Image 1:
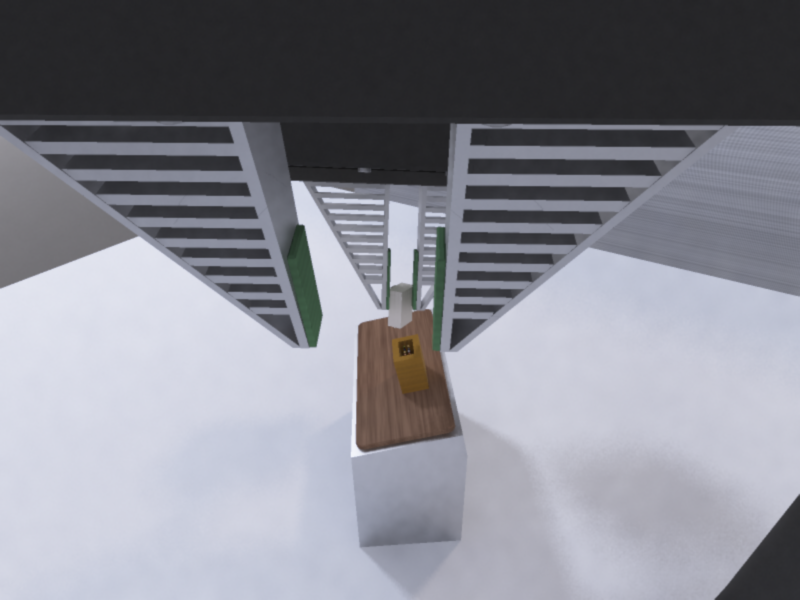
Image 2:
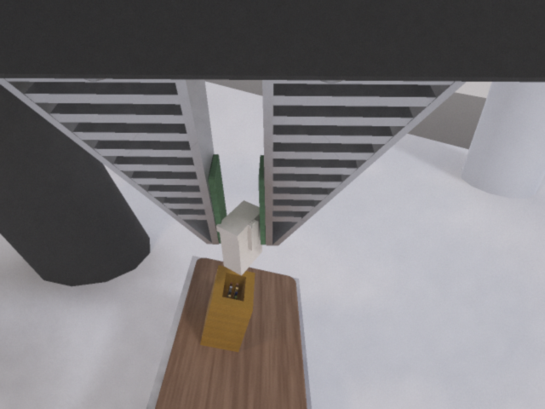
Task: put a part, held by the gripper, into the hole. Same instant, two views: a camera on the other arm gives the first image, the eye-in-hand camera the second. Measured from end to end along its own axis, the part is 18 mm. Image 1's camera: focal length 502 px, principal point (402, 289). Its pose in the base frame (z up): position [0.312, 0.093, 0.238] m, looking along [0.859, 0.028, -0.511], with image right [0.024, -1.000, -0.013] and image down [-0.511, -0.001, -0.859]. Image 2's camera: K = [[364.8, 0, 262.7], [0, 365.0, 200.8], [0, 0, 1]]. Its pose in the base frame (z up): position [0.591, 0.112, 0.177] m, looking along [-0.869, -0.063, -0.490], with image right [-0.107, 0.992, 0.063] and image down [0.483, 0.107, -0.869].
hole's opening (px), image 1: (406, 347)
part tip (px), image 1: (400, 323)
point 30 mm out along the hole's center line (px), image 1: (392, 294)
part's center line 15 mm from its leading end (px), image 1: (401, 292)
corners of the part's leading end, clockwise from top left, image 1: (387, 325), (399, 318), (411, 321), (400, 329)
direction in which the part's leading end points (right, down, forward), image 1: [-0.04, 0.94, 0.33]
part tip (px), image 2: (243, 259)
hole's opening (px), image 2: (234, 286)
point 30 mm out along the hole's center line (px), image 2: (257, 210)
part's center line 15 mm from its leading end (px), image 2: (241, 224)
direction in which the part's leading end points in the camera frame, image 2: [0.01, 0.76, 0.65]
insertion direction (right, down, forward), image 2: [-0.25, 0.84, 0.48]
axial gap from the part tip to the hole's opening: 13 mm
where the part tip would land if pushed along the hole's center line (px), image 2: (234, 290)
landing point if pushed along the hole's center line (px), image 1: (405, 345)

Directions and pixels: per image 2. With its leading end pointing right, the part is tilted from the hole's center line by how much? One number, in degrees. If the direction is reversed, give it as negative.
+13

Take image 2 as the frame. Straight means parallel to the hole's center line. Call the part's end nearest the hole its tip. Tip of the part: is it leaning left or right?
Right.

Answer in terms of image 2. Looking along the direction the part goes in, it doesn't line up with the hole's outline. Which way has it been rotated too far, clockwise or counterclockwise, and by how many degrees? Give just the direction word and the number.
clockwise 31

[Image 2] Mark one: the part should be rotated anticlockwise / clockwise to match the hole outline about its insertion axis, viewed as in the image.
anticlockwise

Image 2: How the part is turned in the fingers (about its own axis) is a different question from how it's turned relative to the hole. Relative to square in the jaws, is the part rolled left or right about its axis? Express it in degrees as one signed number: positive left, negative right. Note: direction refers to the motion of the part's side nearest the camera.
+31

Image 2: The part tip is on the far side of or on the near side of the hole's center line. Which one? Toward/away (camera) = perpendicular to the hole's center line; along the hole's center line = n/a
near side

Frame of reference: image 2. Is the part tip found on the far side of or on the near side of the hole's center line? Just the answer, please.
near side

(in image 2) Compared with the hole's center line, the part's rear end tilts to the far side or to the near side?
near side

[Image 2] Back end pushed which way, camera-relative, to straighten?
Away from the camera.
